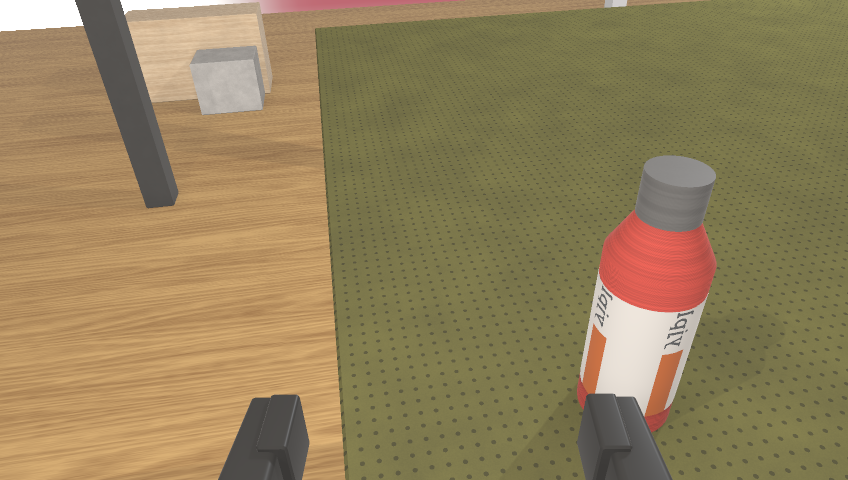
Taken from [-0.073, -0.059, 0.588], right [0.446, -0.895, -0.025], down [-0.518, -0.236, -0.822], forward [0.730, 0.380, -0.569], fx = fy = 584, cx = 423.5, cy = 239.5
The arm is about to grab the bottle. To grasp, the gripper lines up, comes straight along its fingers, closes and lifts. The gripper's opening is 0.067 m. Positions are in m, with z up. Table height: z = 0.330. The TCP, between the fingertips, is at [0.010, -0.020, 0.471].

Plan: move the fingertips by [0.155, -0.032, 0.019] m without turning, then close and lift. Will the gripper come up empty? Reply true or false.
true

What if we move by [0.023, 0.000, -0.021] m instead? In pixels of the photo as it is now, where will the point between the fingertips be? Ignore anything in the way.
[475, 408]

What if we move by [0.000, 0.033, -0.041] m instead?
[344, 468]

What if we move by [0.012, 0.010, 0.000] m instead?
[427, 371]
